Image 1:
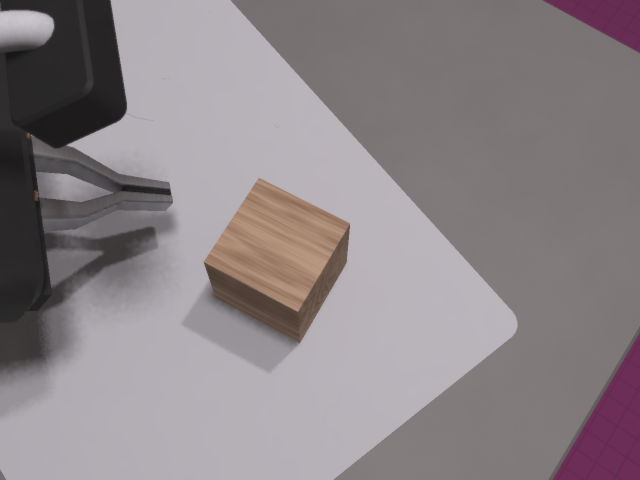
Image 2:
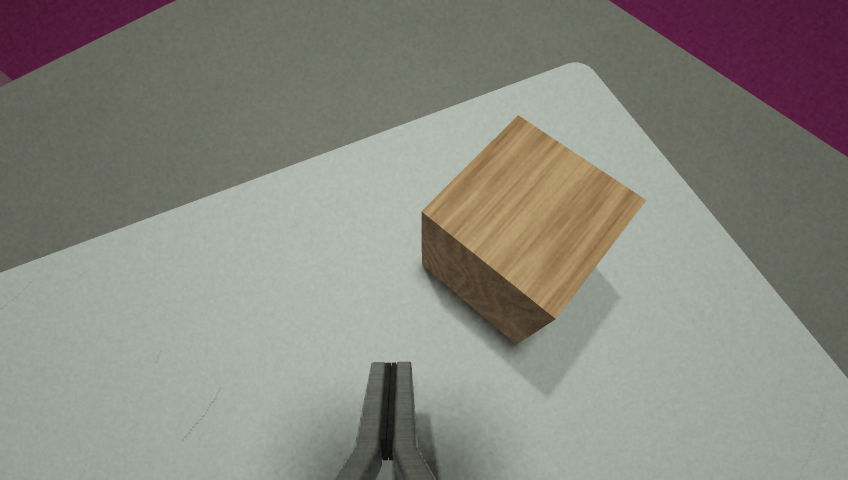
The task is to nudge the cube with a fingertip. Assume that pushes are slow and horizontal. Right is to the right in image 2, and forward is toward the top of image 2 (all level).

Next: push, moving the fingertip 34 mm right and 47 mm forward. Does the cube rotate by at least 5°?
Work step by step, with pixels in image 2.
The push goes from [391, 372] to [486, 242].
In image 2, it goes mostly up.
The center of mass is at [517, 237]. Projected to the push's height, it's at [521, 228].
The push's line passes left of the center of mass.
Pushing up, left of the center of mass, turns it clockwise.
Answer: Yes.

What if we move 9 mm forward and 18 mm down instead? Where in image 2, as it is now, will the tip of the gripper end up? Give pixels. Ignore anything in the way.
[396, 351]

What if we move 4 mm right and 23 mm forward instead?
[405, 304]

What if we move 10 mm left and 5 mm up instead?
[360, 371]

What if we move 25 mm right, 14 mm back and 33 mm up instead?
[482, 423]

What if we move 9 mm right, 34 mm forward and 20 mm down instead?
[419, 288]

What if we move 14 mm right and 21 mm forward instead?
[434, 310]
